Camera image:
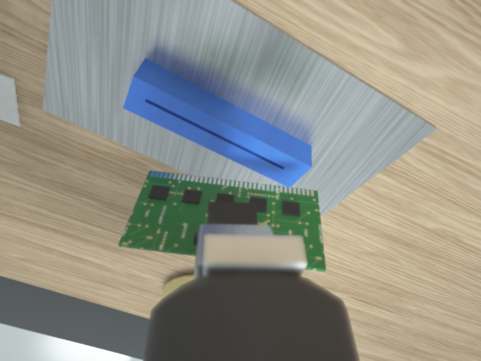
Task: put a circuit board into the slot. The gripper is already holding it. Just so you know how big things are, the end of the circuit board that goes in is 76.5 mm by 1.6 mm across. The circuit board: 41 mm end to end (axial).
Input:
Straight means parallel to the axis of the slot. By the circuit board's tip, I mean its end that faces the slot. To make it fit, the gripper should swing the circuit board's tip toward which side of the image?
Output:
Right

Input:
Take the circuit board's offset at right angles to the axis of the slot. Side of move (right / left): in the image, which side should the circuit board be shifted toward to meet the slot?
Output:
Left

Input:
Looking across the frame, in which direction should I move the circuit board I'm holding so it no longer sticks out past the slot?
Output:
To the left.

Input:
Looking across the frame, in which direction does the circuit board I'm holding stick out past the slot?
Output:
To the right.

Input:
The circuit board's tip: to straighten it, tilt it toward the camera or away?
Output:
Toward, by 4°.

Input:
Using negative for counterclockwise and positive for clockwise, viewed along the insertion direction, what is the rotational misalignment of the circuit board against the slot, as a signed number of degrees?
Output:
-24°

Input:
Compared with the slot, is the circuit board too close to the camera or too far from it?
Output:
Too far
